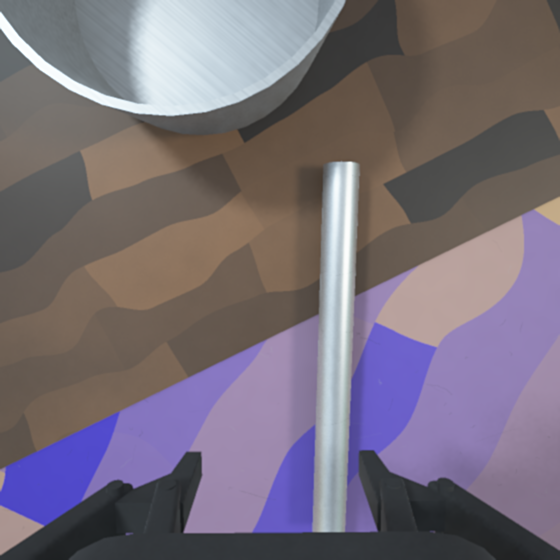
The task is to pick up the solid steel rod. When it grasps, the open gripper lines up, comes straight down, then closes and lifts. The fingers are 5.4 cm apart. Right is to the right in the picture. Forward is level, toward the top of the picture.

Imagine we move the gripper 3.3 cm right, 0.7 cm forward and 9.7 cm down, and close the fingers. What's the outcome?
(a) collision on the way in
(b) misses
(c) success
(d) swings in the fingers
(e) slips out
c
